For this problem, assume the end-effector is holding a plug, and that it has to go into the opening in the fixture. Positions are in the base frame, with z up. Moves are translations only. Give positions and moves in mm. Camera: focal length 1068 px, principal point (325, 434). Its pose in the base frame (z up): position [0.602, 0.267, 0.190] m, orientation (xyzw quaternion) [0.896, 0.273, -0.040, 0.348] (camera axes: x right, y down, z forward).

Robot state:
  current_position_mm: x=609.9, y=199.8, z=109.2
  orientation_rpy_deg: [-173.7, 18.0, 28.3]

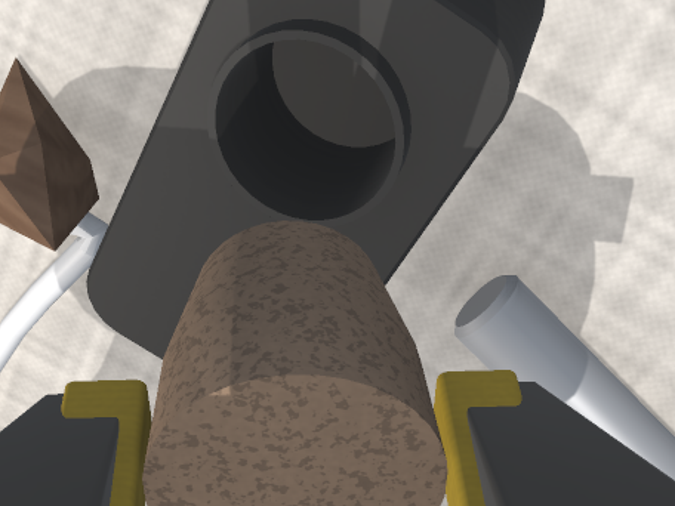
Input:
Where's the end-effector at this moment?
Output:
x=609.9, y=199.8, z=109.2

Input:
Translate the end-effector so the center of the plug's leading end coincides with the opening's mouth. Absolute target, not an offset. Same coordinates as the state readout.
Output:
x=600.1, y=193.5, z=63.0

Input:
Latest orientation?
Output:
[-173.7, 18.0, 28.3]
